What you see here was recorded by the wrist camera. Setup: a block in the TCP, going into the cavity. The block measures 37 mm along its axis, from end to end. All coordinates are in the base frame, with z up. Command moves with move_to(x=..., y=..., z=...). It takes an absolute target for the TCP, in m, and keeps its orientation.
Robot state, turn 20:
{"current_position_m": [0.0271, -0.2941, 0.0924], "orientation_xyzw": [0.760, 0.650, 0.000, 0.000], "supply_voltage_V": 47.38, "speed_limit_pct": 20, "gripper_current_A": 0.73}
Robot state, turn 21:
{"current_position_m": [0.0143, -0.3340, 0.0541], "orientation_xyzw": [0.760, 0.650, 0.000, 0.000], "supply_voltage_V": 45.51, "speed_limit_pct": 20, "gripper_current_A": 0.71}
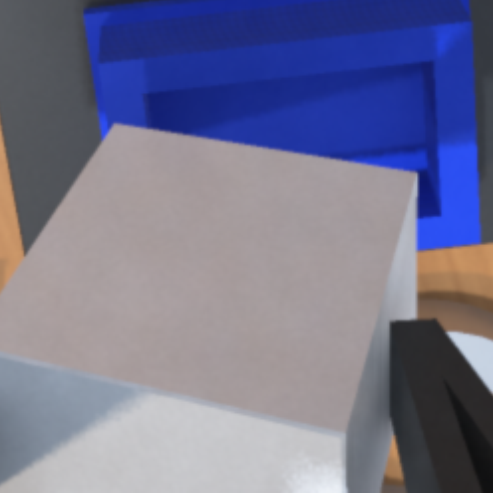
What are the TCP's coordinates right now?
[0.0143, -0.3340, 0.0541]
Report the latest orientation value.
[0.760, 0.650, 0.000, 0.000]
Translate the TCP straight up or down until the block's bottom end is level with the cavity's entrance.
move_to(x=0.0143, y=-0.3340, z=0.0409)
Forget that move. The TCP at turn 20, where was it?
[0.0271, -0.2941, 0.0924]
